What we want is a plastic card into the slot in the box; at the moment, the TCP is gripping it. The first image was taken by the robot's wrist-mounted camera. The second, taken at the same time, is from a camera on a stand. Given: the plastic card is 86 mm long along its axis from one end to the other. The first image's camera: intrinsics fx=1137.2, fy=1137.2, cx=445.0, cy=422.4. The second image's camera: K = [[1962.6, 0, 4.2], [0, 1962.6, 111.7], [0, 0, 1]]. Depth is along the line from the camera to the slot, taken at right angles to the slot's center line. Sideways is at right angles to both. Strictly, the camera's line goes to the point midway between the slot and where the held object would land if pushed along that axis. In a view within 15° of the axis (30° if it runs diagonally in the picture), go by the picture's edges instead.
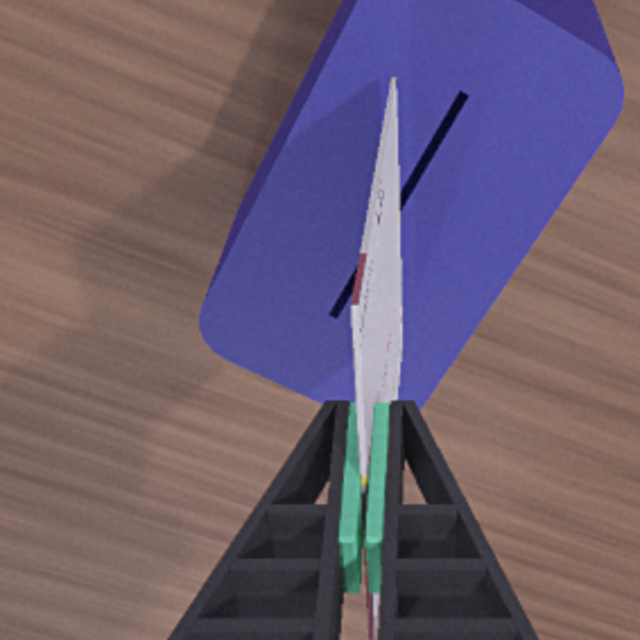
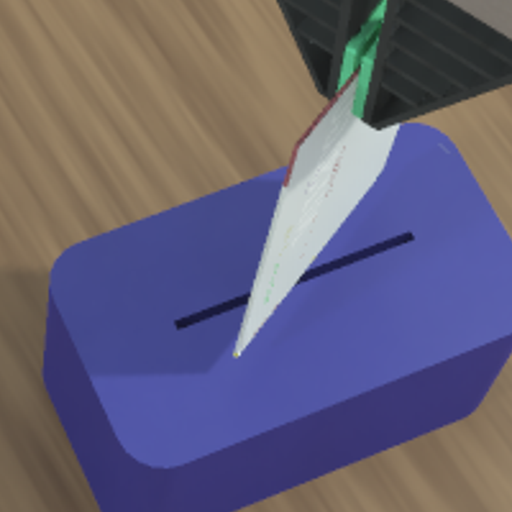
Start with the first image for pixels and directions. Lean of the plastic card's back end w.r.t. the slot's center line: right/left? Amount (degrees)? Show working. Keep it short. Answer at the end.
Tip at [397, 218]
50 mm back along its center line: [381, 349]
If it were straight, that would be at [384, 354]
The difference has a component of 3.2 px left
At about 6.42 px/mm, that's 3.2 / 6.42 = 0.5 mm
Its back end leans asin(0.5 / 50) = 1° that way, so its tip points right
So: left, 1°
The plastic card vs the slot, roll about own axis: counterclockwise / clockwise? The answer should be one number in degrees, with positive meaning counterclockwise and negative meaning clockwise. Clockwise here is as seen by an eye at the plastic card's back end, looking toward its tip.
30
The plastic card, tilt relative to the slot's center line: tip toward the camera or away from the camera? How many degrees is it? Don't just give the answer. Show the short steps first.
If it were straight, the plastic card would be seen about 25° from end-on
It's seen about 24° from end-on
Its back end leans 25 - 24 = 1° toward the camera, so its tip points away from the camera
So: away, 1°
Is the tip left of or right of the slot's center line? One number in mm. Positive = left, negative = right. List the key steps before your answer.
Tip at [397, 218], slot at [394, 211]
Gap along the axis ≈ 6.8 mm
Pushed straight in, it lands at [399, 203]
Its miss has a component of 3.5 px right
Scale that way ≈ 5.07 px/mm
Offset = 3.5 / 5.07 = 0.7 mm
So: -0.7
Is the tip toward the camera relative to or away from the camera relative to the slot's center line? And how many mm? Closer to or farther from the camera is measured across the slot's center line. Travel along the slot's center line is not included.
toward, 1.9 mm
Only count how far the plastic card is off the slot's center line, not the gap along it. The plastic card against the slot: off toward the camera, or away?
toward the camera
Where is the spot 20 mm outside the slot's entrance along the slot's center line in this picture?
[389, 257]
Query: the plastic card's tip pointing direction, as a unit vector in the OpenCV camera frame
[0.02, -0.56, 0.83]
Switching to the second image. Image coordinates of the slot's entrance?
[295, 279]
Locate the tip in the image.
[309, 262]
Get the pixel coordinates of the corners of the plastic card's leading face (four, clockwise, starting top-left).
[374, 175], [377, 177], [240, 353], [236, 351]
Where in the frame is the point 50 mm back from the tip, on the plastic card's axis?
[350, 141]
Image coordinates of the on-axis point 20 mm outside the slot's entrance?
[310, 238]
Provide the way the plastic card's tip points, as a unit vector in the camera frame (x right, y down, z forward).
[-0.02, 0.51, 0.86]
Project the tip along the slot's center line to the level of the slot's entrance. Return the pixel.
[304, 276]
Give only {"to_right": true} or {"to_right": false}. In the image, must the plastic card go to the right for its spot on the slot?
{"to_right": false}
